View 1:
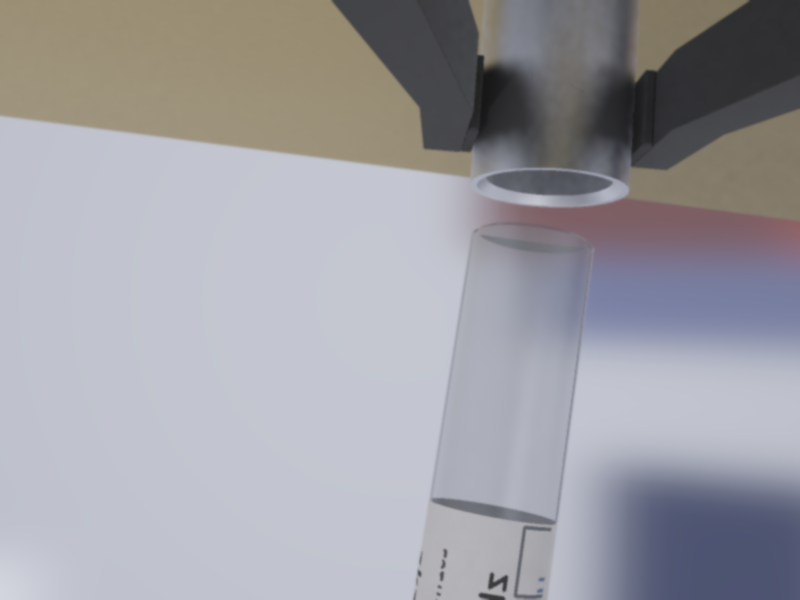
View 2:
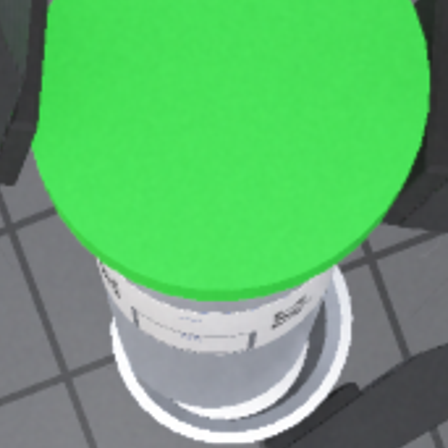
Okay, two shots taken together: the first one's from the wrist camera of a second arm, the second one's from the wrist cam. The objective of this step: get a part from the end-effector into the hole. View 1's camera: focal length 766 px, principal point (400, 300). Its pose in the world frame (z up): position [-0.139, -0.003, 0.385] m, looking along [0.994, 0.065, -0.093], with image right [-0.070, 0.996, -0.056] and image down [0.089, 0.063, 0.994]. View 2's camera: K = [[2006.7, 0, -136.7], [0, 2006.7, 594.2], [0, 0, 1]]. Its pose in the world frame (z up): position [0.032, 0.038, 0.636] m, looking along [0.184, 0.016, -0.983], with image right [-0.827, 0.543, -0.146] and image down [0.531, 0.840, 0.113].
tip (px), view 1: (532, 238)
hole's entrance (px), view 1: (548, 189)
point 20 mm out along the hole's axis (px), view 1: (541, 281)
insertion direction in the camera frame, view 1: [0.09, -0.99, 0.09]
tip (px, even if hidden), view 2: (213, 313)
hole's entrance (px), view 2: (230, 324)
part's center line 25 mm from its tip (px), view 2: (214, 283)
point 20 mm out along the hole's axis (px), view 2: (232, 318)
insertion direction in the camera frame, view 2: [0.16, -0.09, 0.98]
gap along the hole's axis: 10.8 mm
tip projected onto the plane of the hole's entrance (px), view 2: (212, 316)
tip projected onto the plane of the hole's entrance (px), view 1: (535, 189)

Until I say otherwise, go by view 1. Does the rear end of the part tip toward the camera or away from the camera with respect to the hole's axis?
toward

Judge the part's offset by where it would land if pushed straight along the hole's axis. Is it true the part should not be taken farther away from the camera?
Yes

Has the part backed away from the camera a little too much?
Yes

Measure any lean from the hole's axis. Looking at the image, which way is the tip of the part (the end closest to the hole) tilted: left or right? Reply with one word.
right

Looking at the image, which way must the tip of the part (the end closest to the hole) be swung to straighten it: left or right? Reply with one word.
left

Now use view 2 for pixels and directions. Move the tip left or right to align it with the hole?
right

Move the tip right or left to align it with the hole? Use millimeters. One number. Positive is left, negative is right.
-2.5
